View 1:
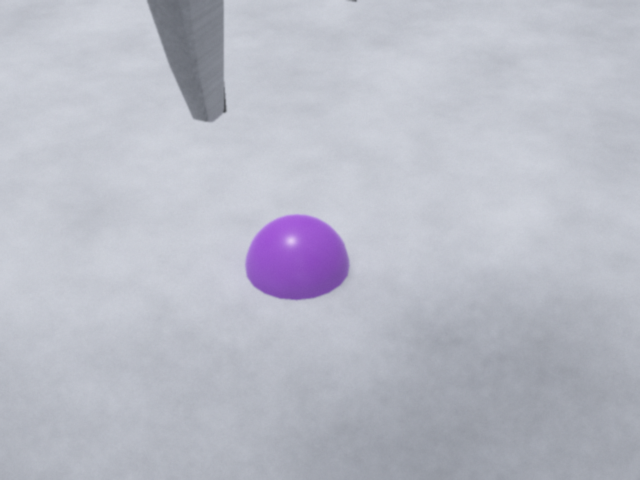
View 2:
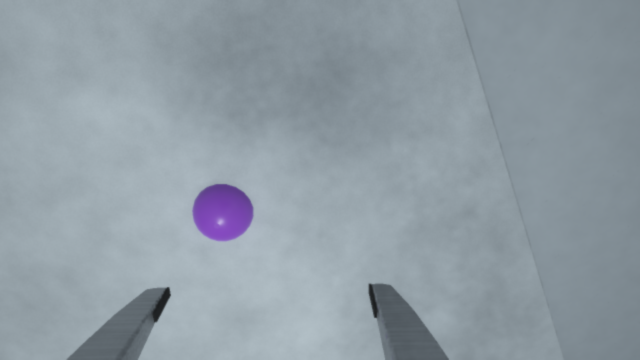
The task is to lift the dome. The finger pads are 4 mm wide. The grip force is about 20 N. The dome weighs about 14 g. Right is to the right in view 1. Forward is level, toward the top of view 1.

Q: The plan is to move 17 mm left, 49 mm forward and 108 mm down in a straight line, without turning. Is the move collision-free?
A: Yes.
